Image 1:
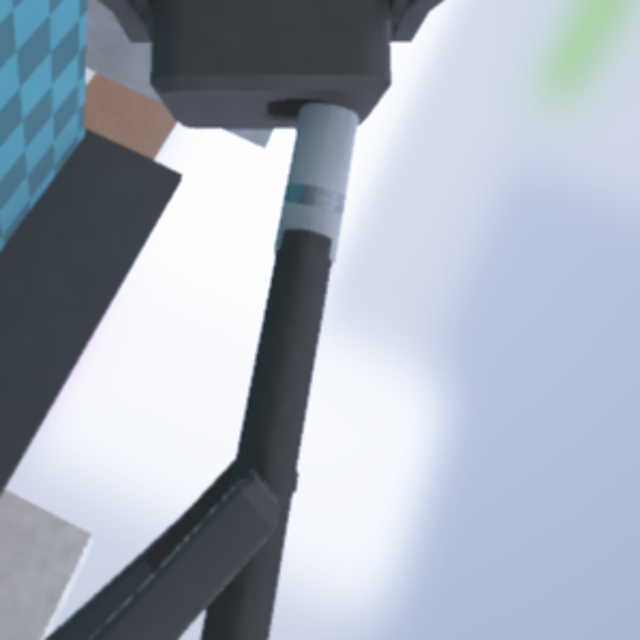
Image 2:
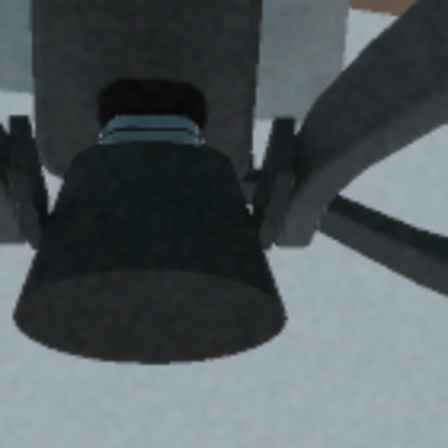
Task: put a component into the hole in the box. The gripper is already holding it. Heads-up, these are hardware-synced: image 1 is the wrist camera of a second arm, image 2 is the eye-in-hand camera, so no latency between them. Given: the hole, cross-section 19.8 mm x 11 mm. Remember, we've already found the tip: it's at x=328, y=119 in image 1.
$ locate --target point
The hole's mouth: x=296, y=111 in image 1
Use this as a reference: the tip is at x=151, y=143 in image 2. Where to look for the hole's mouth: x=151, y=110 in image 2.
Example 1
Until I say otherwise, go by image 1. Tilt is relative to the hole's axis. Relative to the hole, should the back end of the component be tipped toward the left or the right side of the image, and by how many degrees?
Toward the right side, 11.0 degrees
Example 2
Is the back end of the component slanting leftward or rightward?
It slants leftward.
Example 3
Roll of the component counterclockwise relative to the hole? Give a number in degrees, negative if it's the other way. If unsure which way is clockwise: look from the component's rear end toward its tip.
1.3
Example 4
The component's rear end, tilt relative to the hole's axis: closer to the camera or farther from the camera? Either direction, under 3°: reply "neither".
Closer
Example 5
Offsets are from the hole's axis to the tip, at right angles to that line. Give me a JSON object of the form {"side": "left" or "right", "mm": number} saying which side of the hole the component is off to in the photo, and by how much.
{"side": "right", "mm": 5.8}
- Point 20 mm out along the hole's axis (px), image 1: x=297, y=221
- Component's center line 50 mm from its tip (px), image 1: x=275, y=411
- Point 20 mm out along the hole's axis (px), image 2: x=139, y=150
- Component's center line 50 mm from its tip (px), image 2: x=150, y=206
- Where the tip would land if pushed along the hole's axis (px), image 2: x=152, y=140
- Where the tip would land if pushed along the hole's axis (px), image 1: x=328, y=110
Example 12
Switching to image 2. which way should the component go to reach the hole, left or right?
left
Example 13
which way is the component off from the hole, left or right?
right
